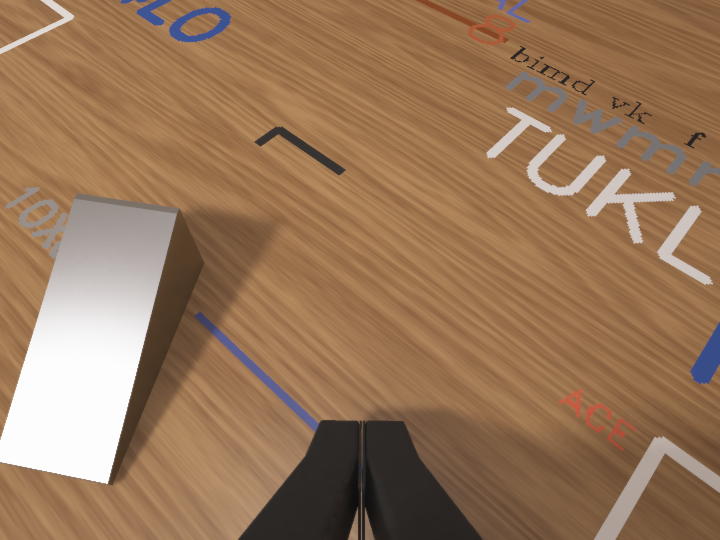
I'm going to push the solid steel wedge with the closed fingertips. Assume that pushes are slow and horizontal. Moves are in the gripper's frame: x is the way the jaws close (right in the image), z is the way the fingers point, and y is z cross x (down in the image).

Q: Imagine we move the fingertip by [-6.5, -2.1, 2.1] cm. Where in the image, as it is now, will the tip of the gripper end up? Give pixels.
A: [131, 334]

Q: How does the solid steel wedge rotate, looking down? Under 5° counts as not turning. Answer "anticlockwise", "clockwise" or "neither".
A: clockwise

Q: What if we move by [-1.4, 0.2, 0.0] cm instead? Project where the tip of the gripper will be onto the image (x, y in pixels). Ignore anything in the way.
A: [306, 452]

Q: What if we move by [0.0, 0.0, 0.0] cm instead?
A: [362, 444]
